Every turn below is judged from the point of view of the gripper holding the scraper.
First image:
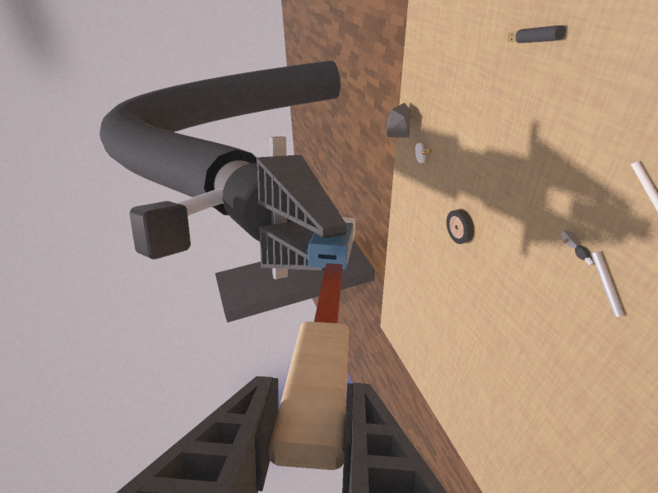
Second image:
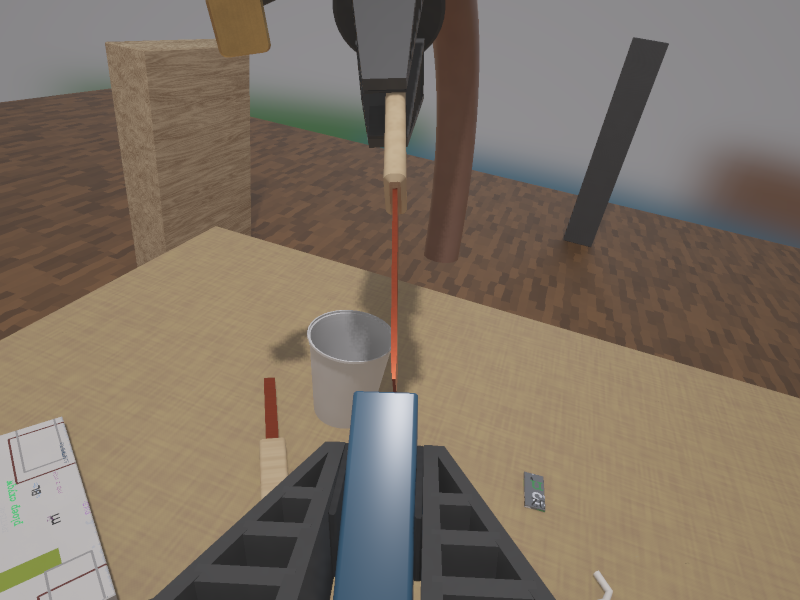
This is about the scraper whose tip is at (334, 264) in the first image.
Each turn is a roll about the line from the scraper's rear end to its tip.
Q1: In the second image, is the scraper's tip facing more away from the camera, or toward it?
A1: toward
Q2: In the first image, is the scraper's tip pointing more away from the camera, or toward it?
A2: away
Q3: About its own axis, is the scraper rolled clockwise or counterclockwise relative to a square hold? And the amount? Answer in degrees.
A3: 0 degrees
